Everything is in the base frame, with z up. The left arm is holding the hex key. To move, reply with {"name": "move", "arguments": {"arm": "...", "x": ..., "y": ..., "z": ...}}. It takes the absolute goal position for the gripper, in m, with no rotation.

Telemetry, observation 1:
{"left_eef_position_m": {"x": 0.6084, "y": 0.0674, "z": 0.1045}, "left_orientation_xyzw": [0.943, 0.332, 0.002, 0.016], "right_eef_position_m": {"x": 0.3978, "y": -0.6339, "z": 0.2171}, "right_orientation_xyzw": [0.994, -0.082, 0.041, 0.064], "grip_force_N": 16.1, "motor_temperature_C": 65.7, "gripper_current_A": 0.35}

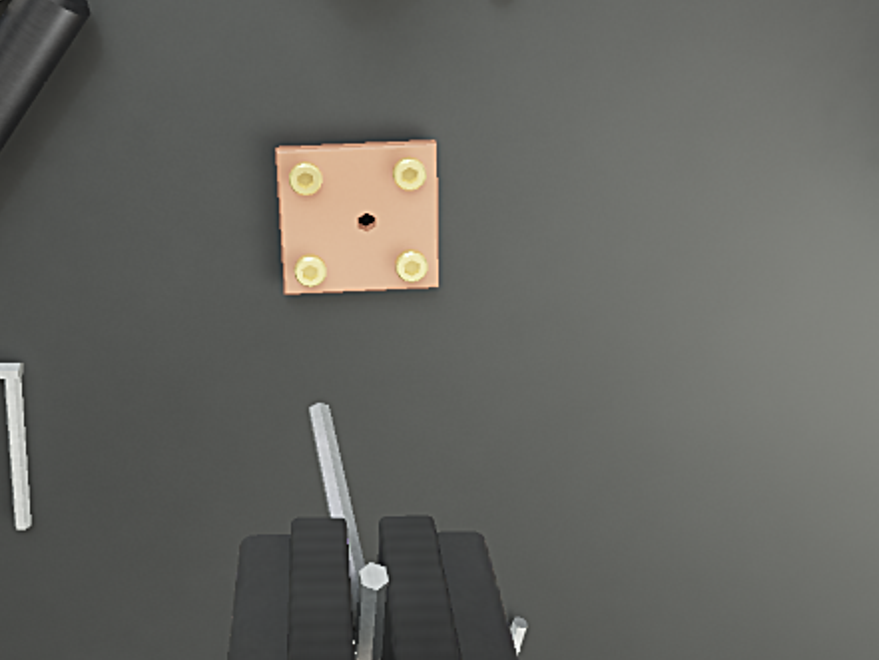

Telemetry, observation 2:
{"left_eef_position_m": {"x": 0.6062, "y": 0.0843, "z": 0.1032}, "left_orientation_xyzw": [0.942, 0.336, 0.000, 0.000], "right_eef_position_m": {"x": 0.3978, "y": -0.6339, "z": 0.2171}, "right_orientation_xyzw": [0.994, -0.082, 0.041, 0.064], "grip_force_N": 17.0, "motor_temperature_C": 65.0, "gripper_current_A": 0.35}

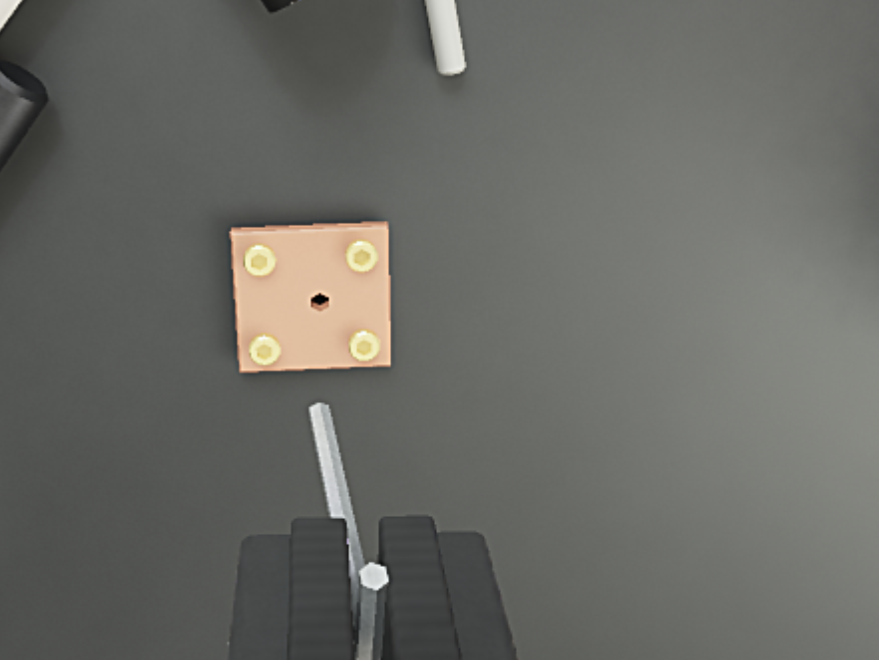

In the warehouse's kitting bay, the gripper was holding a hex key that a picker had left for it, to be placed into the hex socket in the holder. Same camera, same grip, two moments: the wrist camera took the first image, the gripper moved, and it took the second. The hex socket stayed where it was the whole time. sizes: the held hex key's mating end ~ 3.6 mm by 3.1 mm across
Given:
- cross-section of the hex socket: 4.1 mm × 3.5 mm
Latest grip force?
17.0 N
